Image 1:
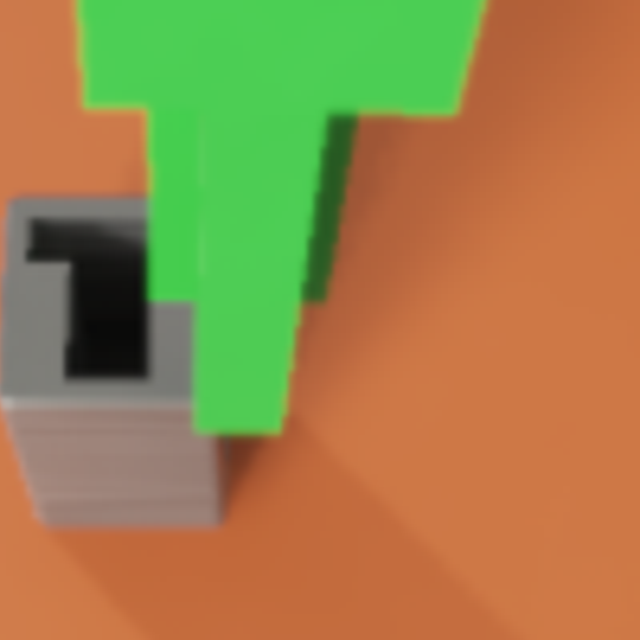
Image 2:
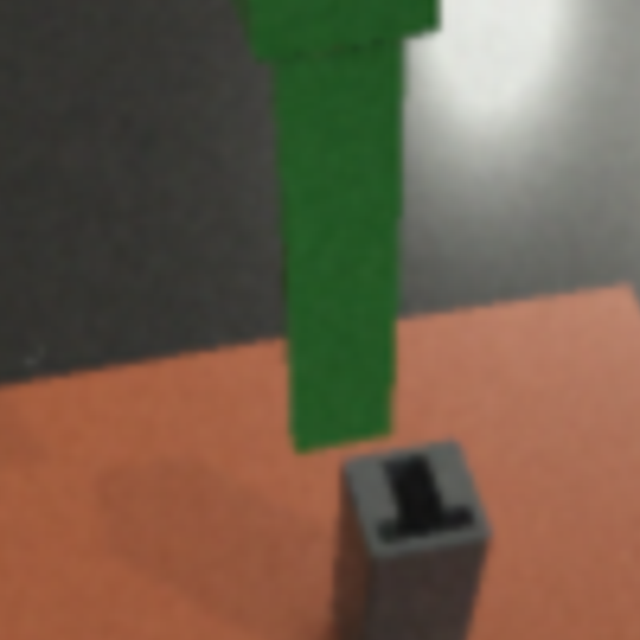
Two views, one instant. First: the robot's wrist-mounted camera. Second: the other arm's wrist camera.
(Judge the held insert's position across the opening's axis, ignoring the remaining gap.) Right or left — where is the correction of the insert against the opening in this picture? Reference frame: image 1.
Left
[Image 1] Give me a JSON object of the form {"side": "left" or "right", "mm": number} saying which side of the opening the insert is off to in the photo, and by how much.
{"side": "right", "mm": 9.1}
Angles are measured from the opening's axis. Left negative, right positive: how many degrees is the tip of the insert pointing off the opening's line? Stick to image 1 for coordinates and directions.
-2.3°
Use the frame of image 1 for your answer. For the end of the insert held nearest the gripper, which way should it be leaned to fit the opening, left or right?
left
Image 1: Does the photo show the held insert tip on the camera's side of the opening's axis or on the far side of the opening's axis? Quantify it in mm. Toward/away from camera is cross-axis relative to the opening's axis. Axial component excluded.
Camera's side, 8.8 mm
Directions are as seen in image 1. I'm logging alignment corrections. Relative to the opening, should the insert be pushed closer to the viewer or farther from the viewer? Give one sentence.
It should be pushed farther from the viewer.
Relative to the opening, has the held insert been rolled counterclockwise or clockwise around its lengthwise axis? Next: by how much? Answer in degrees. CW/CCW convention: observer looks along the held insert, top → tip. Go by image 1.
0.0°
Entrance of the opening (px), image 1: [109, 297]
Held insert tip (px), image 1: [238, 343]
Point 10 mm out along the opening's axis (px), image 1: [101, 253]
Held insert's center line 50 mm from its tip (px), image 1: [261, 63]
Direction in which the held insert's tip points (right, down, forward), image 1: [-0.04, 0.48, 0.87]
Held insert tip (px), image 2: [332, 407]
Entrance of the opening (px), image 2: [416, 495]
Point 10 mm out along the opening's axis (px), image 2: [422, 450]
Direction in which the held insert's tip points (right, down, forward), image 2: [0.12, 0.57, 0.81]
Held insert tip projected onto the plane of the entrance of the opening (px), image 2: [328, 464]
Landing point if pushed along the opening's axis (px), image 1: [241, 393]
